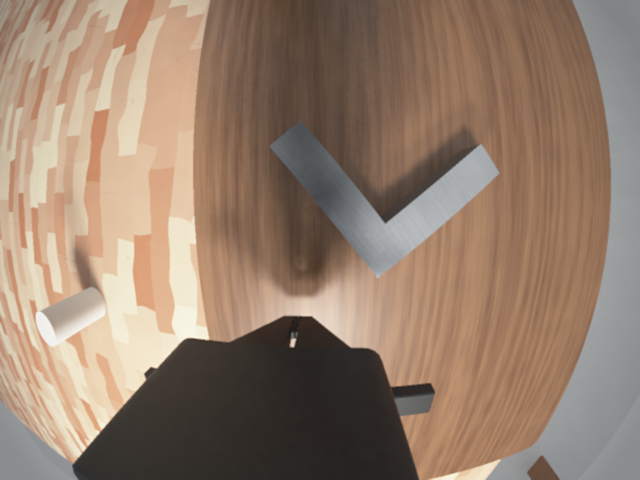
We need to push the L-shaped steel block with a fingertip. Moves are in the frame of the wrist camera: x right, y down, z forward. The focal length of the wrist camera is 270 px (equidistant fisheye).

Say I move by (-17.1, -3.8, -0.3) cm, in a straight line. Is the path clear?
Yes

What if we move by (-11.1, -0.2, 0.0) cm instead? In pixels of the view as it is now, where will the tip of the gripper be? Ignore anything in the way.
(127, 301)

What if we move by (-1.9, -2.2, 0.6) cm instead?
(264, 275)
